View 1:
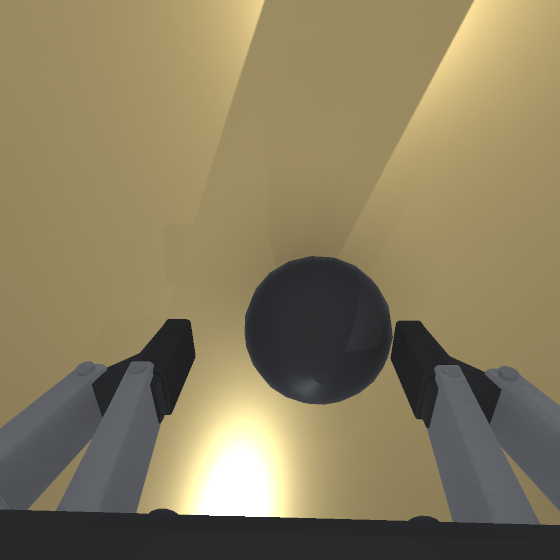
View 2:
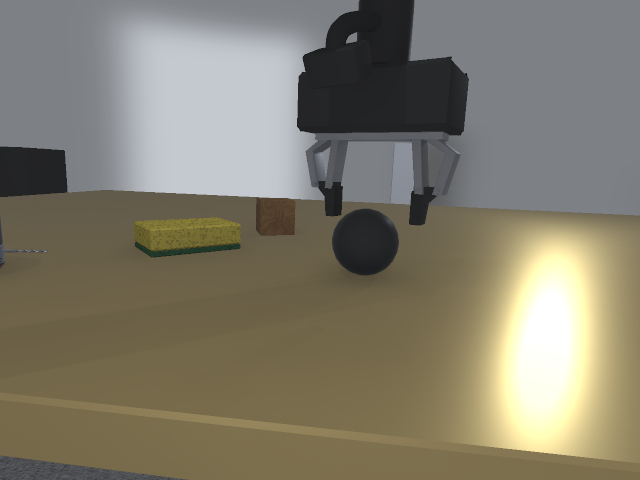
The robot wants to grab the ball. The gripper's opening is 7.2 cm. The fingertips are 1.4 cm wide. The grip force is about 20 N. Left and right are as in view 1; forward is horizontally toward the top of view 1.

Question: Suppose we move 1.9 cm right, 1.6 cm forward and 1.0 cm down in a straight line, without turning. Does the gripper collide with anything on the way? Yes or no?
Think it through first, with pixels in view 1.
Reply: Path of the gripper's tip: (292, 339) to (345, 288)
Height above the table: 5.4 cm to 4.4 cm
Nothing is in the way.
Answer: No
